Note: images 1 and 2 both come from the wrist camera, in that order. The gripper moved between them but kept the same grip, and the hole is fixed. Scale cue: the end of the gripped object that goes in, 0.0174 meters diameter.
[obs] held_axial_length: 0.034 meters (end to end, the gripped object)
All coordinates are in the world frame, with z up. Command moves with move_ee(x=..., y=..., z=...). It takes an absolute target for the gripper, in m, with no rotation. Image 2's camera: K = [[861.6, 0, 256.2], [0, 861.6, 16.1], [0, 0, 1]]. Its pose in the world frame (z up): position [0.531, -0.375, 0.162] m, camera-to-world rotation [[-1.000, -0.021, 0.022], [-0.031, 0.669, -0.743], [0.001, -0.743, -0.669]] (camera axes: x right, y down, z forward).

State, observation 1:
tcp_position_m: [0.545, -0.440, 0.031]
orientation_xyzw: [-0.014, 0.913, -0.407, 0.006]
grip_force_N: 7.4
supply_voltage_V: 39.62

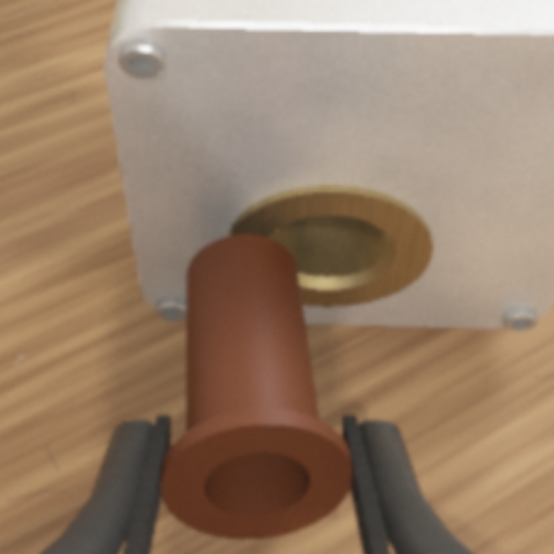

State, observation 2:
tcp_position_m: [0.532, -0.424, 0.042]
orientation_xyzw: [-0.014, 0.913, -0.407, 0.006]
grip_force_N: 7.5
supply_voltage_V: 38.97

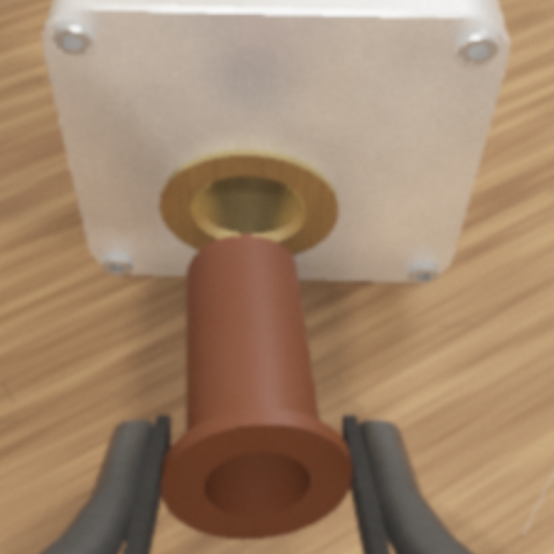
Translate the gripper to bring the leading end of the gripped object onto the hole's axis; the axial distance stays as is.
move_ee(x=0.532, y=-0.424, z=0.032)
